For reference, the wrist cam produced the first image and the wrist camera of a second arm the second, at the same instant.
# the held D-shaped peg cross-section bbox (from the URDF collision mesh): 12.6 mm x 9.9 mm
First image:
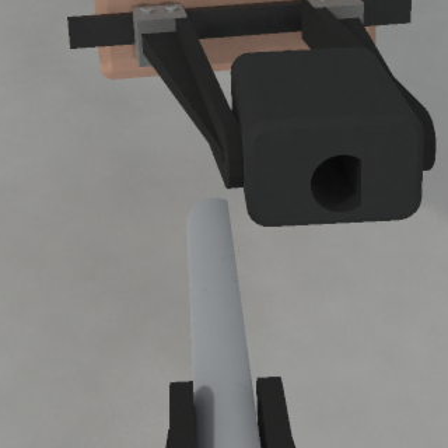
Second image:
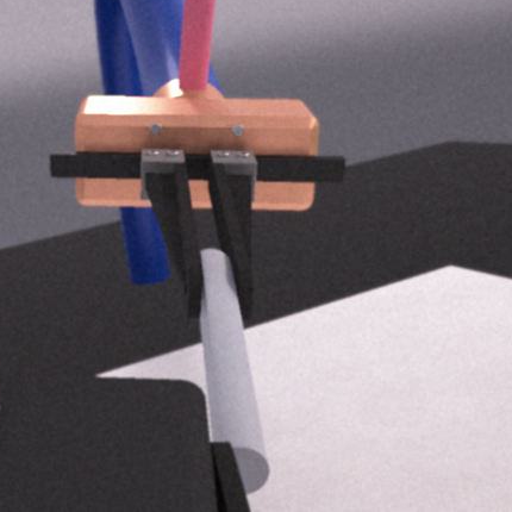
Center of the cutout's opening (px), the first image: [341, 183]
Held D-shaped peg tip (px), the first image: [214, 223]
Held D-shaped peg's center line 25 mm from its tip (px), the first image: [220, 279]
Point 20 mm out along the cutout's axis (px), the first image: [358, 224]
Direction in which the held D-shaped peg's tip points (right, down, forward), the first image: [-0.03, -0.32, 0.95]
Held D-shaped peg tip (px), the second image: [238, 471]
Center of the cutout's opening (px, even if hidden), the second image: [97, 434]
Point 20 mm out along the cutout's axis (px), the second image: [102, 375]
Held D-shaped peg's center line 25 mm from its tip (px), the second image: [227, 395]
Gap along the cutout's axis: 0 mm
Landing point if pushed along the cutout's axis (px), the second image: [238, 472]
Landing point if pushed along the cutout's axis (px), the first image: [214, 223]
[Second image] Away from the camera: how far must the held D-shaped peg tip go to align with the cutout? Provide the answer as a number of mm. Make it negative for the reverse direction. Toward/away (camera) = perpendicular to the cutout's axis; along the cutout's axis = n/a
-10
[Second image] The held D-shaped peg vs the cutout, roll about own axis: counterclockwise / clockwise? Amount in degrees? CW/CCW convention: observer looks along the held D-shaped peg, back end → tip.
5° counterclockwise
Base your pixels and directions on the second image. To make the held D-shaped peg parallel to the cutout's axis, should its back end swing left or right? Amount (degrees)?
0°
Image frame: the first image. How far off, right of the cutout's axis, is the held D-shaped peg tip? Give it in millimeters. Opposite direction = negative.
-30
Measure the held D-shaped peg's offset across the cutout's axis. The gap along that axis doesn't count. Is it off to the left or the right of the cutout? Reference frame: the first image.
left
